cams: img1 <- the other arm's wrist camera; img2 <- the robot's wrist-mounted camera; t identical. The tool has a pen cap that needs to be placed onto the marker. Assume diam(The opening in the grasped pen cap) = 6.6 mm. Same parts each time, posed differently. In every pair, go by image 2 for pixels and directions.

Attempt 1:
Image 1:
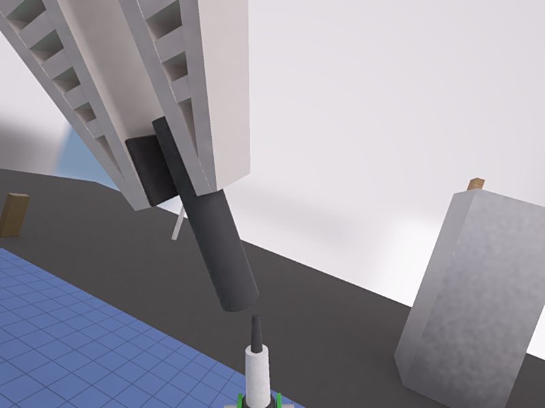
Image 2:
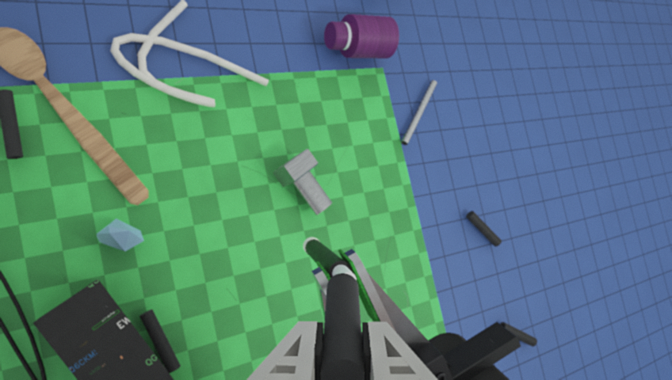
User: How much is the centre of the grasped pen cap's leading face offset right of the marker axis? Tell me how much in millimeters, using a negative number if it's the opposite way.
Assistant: -4.2

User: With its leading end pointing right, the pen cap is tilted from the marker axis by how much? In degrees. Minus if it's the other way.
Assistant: 10.8

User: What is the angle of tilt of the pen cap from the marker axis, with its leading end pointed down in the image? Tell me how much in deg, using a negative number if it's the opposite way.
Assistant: -13.5

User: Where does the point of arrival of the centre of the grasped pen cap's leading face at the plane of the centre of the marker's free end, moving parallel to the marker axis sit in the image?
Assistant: [340, 285]

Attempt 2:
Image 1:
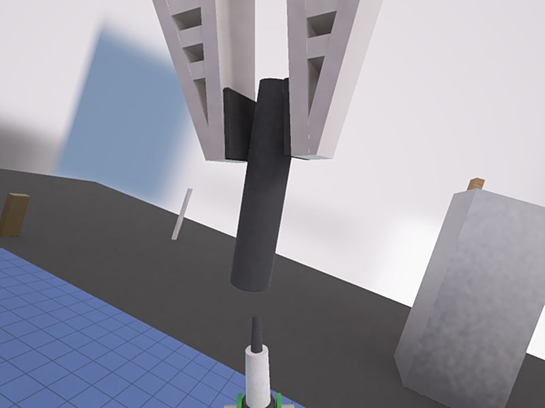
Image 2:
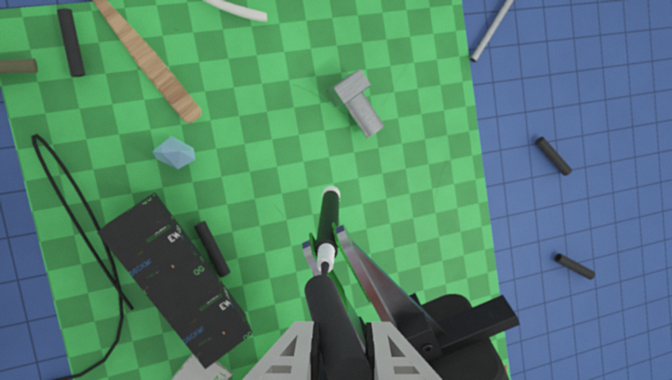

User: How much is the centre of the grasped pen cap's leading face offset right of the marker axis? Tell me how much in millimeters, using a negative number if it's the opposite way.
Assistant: -1.0

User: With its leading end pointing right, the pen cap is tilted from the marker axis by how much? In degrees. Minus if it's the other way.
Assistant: -10.9

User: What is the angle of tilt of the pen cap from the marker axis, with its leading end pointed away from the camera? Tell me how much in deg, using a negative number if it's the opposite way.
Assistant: 2.2

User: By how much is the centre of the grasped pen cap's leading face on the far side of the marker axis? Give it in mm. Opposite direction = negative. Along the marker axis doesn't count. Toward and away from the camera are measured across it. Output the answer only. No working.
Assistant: 0.7

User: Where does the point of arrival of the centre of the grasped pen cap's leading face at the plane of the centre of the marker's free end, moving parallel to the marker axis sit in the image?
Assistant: [320, 277]

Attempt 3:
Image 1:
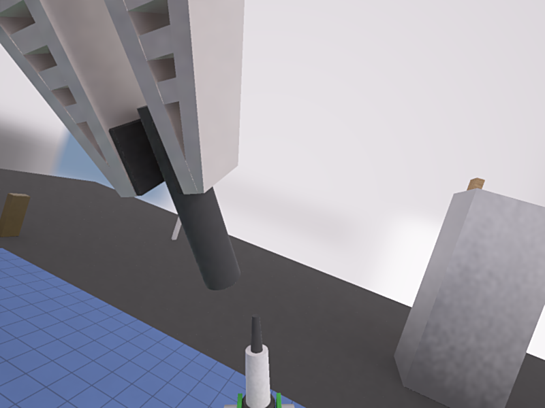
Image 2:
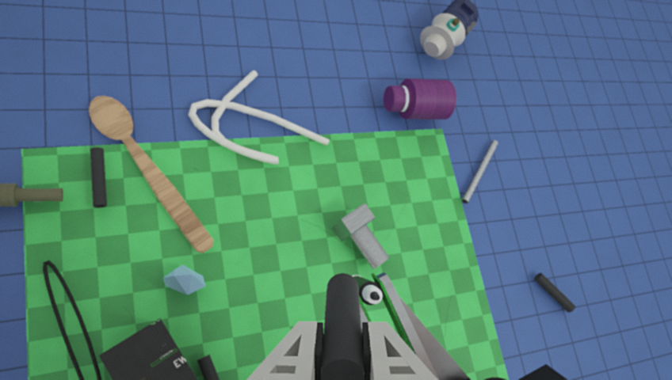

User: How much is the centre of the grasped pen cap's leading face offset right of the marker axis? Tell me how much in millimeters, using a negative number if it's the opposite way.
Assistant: -11.4

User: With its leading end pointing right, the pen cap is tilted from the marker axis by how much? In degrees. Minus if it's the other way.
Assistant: 2.2

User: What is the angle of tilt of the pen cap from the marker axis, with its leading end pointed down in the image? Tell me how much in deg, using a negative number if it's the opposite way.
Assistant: -22.4

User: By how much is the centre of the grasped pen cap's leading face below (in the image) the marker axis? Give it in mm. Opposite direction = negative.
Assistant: -3.6

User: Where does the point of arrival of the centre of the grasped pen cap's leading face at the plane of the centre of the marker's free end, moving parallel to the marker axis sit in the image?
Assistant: [341, 286]

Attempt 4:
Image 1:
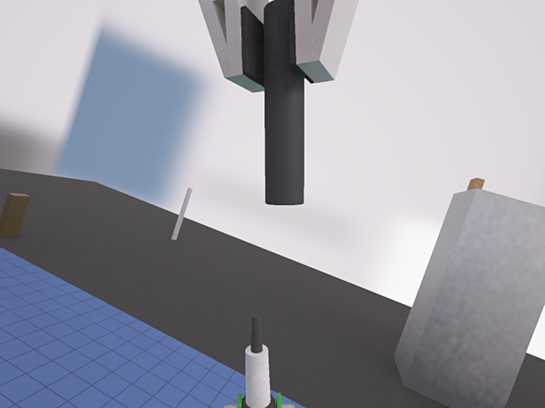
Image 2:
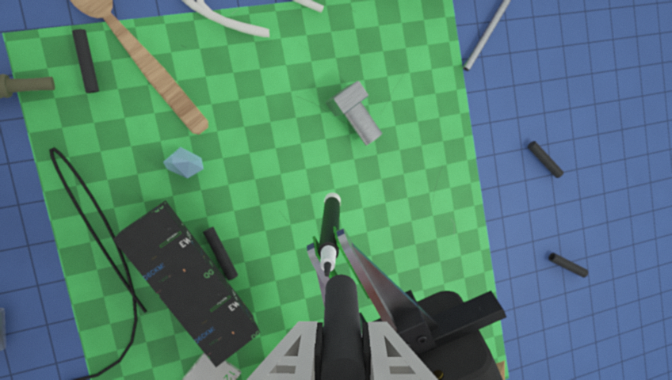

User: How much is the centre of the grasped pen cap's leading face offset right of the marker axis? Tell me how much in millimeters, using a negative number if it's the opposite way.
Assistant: 4.9

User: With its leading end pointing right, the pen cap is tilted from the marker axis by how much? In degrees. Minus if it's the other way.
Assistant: -0.7

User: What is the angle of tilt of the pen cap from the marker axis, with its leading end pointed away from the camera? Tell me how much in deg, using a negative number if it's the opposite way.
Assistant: 0.9

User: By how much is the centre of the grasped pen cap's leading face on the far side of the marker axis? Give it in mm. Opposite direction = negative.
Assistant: -7.3

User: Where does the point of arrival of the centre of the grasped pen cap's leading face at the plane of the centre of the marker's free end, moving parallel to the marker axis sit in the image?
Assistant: [341, 256]

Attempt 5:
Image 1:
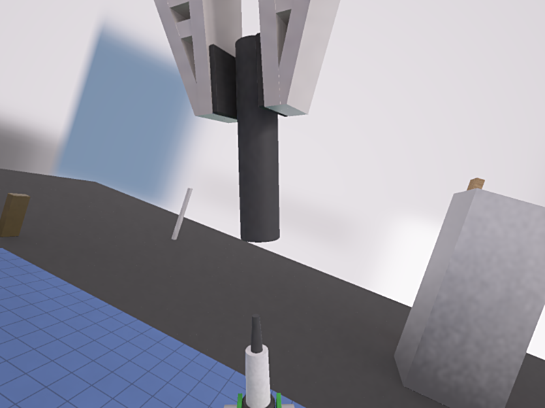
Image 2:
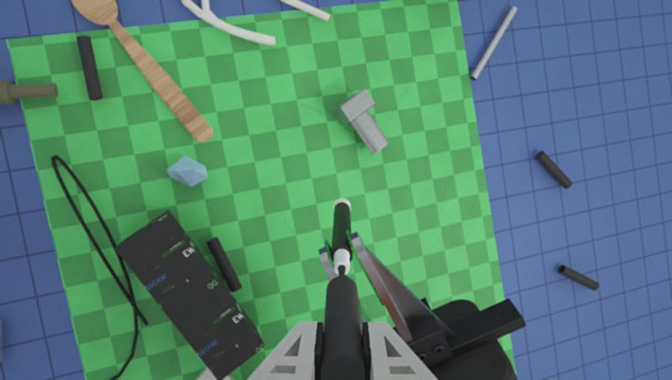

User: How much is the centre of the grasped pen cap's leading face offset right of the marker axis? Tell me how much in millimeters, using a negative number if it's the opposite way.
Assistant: 0.1

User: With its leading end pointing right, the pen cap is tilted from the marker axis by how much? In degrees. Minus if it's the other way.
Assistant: -0.3

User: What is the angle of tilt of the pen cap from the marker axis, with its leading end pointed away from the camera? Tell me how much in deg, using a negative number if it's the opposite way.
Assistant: 0.0

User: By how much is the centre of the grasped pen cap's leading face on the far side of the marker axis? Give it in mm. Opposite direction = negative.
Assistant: -3.4

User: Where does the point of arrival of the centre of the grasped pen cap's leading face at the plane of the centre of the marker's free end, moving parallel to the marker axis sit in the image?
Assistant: [342, 268]

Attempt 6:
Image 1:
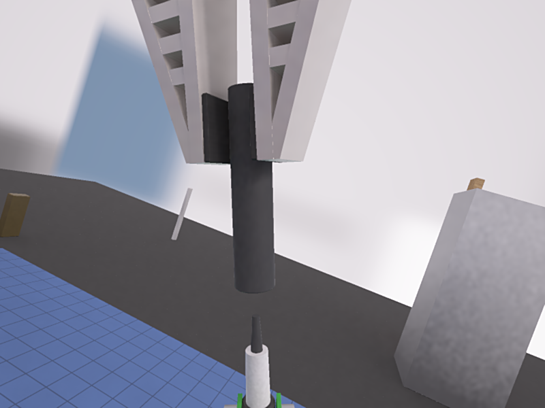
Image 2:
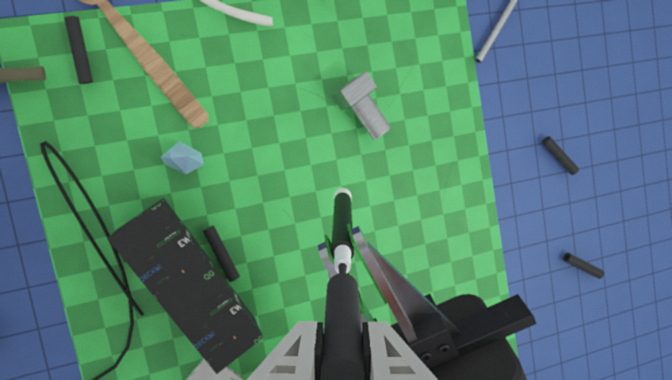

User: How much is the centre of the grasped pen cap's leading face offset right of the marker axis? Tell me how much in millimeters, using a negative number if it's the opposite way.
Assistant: 0.0

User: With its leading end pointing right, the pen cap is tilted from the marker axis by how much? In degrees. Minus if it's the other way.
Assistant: 0.0

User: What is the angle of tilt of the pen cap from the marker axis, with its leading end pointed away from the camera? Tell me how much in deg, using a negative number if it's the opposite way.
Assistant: 0.0

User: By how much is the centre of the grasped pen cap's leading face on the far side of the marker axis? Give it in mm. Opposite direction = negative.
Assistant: 0.0

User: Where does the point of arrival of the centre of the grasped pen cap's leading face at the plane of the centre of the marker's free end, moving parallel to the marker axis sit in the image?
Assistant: [342, 277]
